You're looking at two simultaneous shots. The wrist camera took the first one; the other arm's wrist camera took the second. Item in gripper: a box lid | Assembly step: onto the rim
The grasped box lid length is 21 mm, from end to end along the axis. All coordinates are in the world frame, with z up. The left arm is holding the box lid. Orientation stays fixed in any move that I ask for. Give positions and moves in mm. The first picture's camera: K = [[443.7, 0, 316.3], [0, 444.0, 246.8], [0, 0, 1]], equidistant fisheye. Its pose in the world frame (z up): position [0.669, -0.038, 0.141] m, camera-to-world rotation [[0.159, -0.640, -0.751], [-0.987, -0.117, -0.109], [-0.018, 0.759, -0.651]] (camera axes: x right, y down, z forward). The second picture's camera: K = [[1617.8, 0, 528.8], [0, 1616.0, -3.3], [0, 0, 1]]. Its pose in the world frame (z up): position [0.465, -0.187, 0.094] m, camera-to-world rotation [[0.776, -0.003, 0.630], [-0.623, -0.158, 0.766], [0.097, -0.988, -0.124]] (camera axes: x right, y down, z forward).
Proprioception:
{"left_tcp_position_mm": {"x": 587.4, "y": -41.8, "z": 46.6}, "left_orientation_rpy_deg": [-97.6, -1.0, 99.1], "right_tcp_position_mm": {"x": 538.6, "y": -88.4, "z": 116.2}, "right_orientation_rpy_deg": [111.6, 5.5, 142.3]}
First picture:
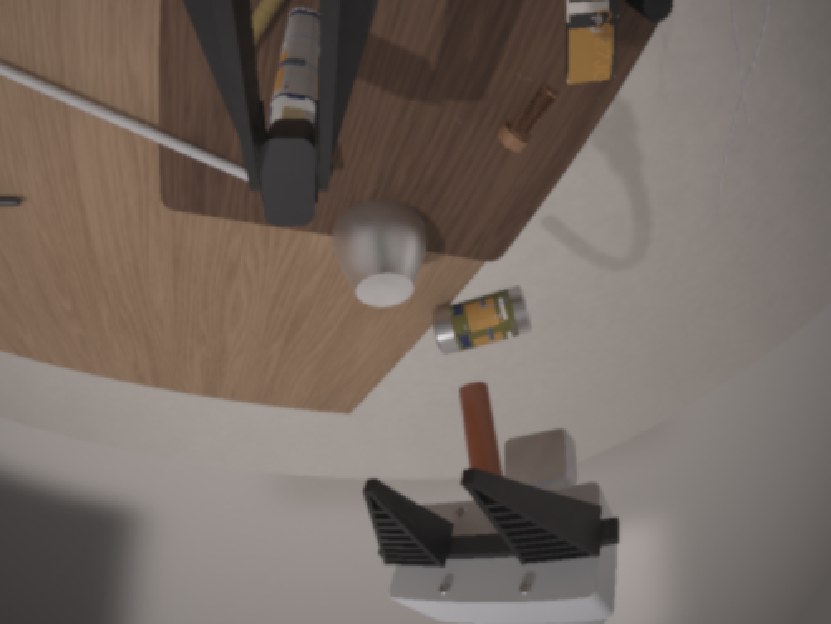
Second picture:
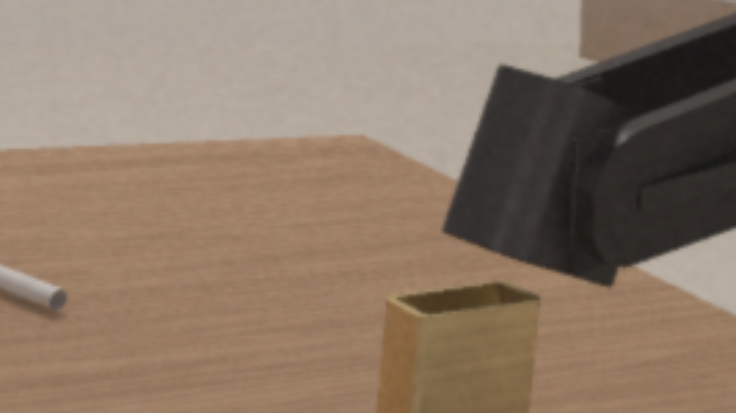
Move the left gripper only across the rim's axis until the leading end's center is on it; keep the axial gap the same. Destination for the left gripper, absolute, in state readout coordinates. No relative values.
{"x": 579.1, "y": -40.7, "z": 46.6}
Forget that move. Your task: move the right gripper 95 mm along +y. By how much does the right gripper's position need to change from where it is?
{"x": 0.0, "y": 95.0, "z": 0.0}
